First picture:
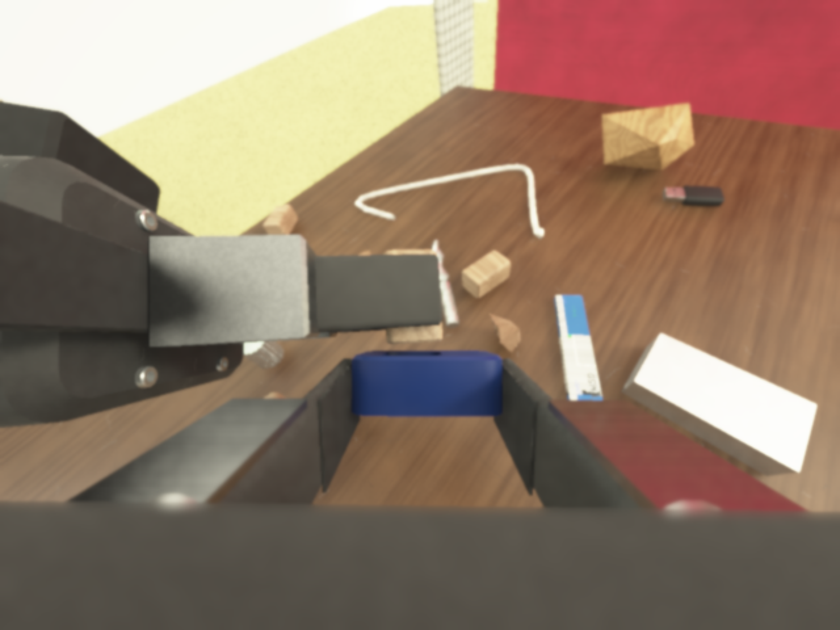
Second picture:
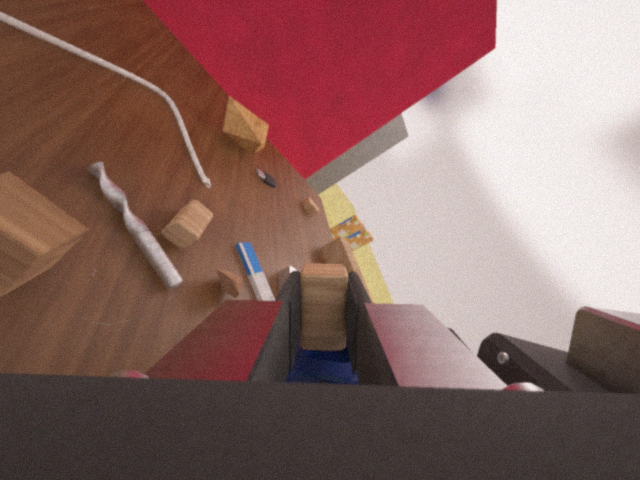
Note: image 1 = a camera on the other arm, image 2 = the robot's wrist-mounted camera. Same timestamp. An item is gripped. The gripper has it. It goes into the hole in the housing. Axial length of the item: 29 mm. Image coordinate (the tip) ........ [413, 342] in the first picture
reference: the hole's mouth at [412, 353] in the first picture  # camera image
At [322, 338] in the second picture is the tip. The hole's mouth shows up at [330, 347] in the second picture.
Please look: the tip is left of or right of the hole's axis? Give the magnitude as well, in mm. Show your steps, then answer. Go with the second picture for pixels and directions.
Tip at [322, 338], hole at [330, 347]
Gap along the axis ≈ 3.4 mm
Pushed straight in, it lands at [322, 346]
Its miss has a component of 8.4 px left
Scale that way ≈ 2.49 px/mm
Offset = 8.4 / 2.49 = 3.4 mm
=> left, 3.4 mm
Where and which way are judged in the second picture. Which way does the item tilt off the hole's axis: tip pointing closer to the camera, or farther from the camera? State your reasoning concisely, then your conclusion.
If it were straight, the item would be seen about 62° from end-on
It's seen about 58° from end-on
Its tail end leans 62 - 58 = 4° closer to the camera, so its tip points farther from the camera
=> farther
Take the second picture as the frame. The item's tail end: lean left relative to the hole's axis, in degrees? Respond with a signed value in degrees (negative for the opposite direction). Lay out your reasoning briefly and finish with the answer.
Tip at [322, 338]
20 mm back along its center line: [323, 290]
If it were straight, that would be at [324, 289]
The difference has a component of 0.7 px left
At about 2.54 px/mm, that's 0.7 / 2.54 = 0.3 mm
Its tail end leans asin(0.3 / 20) = 1° that way, so its tip points right
=> 1
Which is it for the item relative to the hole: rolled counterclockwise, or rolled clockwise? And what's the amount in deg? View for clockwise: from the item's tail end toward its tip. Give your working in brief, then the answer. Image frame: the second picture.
Across its tip, its midline runs from [303, 337] to [342, 338]
Matched to the hole, that would run from [304, 335] to [342, 340]
So it's rolled about 10° counterclockwise
=> counterclockwise, 10°
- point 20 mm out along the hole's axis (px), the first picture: [412, 290]
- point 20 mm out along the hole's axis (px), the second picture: [332, 298]
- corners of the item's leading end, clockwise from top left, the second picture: [305, 327], [341, 328], [344, 350], [301, 349]
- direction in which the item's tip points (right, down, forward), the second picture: [-0.02, 0.99, 0.13]
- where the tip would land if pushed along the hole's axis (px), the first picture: [413, 352]
